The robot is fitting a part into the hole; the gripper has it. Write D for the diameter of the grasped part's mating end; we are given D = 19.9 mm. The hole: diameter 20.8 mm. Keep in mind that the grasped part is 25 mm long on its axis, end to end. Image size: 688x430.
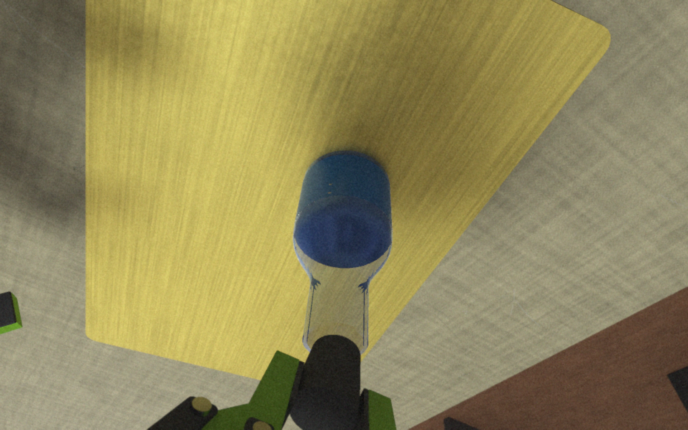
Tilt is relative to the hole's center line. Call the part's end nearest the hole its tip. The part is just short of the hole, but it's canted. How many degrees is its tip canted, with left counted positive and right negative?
-6°
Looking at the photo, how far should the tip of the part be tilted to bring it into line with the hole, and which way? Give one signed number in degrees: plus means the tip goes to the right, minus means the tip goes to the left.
-6°
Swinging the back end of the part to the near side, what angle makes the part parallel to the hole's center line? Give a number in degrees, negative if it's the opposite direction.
-15
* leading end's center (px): (335, 354)
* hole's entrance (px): (335, 342)
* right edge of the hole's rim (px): (363, 344)
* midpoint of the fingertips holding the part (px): (326, 390)
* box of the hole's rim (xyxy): [306, 325, 364, 358]
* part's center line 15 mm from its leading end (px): (328, 387)
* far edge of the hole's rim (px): (334, 358)
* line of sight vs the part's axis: 44°
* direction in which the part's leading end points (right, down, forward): [0.14, -0.42, 0.90]
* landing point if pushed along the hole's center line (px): (336, 340)
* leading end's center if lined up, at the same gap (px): (334, 356)
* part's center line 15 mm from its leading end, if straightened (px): (333, 395)
